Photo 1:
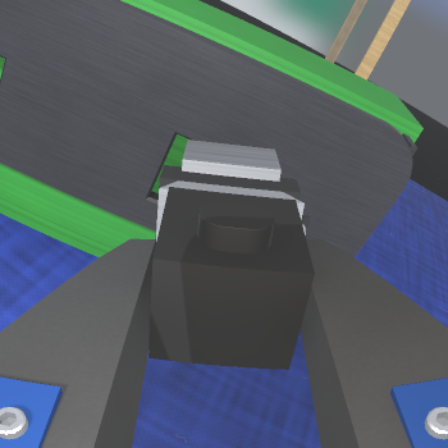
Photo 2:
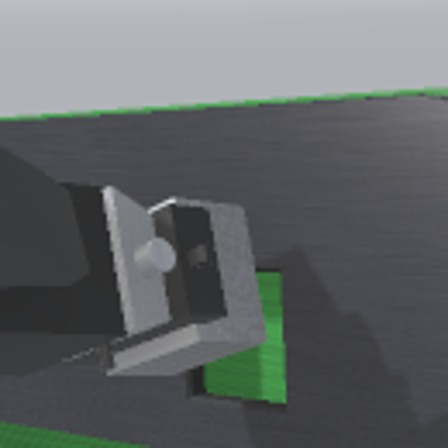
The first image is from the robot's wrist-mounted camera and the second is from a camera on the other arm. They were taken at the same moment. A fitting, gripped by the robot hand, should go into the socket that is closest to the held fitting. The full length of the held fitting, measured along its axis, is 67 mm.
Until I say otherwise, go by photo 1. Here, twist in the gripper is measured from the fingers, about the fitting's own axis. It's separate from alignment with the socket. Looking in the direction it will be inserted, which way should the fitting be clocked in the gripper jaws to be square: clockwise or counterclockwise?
Counterclockwise
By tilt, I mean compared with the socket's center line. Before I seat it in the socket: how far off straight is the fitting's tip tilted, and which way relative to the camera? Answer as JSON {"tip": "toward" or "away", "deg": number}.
{"tip": "away", "deg": 8}
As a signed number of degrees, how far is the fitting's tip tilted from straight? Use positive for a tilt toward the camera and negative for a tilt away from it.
-8°
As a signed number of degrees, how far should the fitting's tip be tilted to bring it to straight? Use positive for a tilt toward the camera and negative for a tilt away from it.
+8°
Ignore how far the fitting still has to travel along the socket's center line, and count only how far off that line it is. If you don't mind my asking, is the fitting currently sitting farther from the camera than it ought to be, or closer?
closer
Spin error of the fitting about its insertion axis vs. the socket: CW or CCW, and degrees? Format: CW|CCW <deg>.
CCW 18
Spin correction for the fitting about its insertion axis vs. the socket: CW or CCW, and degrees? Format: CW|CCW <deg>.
CW 18
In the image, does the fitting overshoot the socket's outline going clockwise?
No.
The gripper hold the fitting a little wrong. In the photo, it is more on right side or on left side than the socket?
Right side
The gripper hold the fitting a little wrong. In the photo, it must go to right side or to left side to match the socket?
Left side
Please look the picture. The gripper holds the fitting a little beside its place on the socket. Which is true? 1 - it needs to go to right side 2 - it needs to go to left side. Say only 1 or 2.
2
